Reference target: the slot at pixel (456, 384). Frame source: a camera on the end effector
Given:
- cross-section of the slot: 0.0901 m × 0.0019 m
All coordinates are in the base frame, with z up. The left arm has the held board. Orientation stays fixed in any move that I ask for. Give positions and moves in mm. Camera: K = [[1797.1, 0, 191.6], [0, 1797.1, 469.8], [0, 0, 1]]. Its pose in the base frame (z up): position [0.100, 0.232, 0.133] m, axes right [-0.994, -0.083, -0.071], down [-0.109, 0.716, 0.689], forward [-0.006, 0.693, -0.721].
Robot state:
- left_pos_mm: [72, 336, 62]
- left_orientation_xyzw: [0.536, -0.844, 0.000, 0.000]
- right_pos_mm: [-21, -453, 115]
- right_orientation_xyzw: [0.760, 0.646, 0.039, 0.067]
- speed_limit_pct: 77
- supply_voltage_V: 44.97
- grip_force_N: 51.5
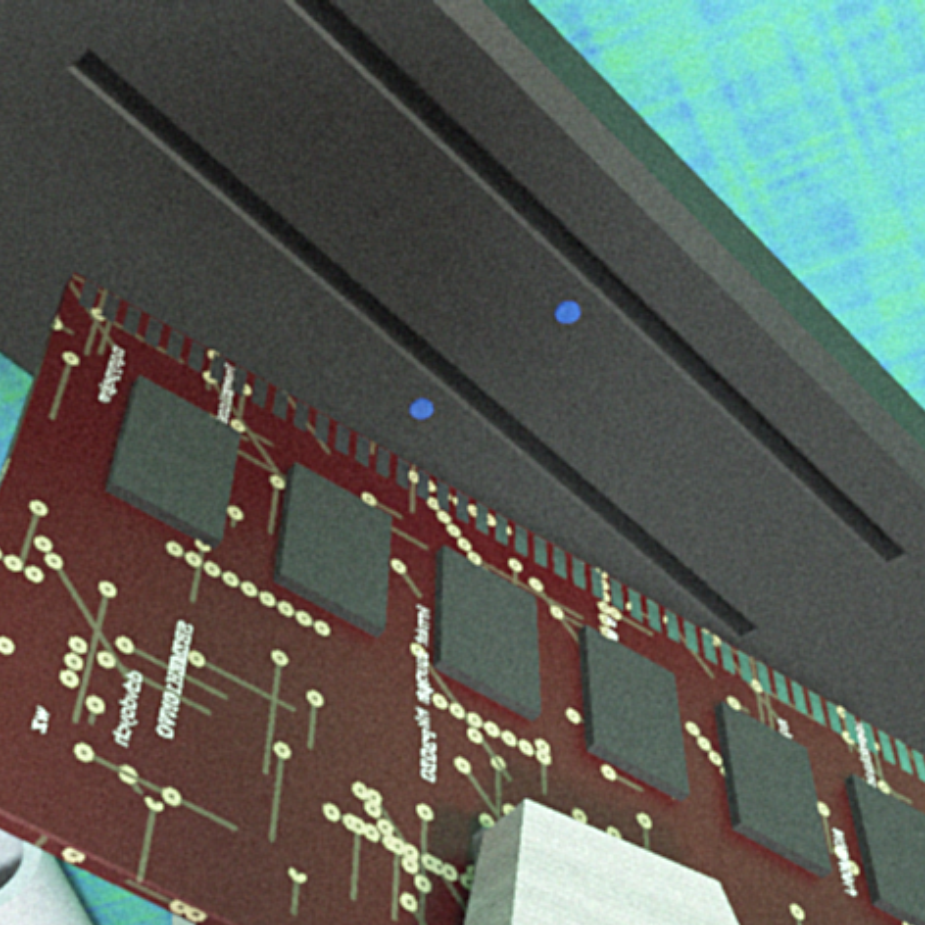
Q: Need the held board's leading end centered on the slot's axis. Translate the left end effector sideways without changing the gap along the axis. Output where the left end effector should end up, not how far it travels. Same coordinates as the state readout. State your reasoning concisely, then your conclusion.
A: Now at [72, 336, 62]
Move by [6, -5, 0]
x: 72 + 6 = 78
y: 336 - 5 = 331
z: 62 + 0 = 62
Final answer: [78, 331, 62]
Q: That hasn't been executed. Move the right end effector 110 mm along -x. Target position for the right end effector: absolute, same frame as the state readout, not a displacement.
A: [-131, -453, 115]
